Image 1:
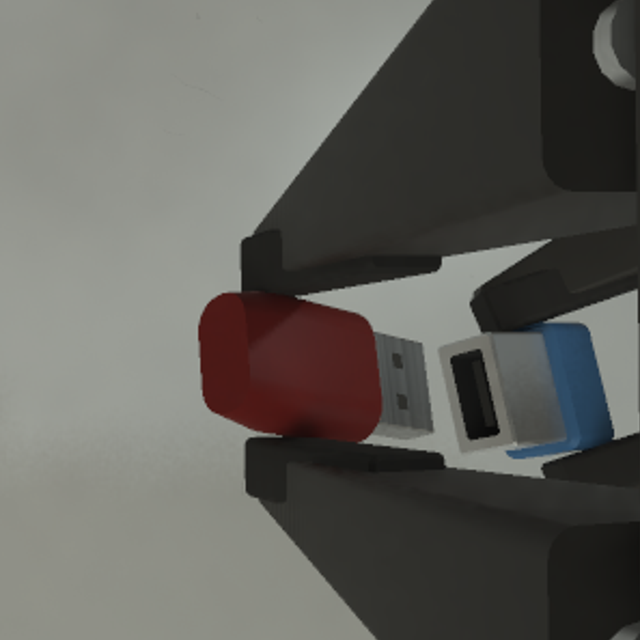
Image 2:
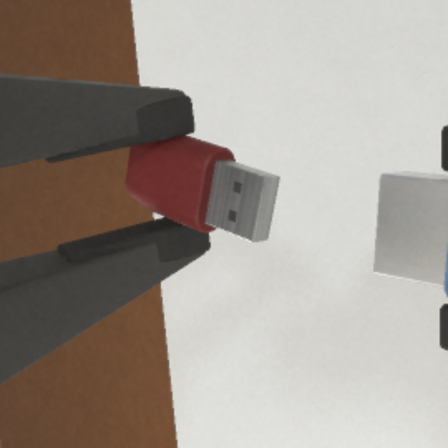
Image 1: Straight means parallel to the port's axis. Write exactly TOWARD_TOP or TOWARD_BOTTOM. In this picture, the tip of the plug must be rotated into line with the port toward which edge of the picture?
TOWARD_TOP

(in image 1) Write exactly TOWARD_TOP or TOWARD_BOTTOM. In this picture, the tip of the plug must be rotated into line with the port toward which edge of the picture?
TOWARD_TOP

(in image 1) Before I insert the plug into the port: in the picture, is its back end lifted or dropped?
Lifted

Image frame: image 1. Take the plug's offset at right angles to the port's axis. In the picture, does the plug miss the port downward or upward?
It misses upward in the picture.

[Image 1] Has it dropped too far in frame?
No

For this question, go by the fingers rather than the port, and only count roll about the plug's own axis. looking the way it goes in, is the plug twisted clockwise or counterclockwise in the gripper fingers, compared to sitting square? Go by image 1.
counterclockwise

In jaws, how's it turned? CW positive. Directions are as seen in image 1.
-14°

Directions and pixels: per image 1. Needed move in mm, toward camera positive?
-5.6 mm

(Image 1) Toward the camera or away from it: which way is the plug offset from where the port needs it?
Toward
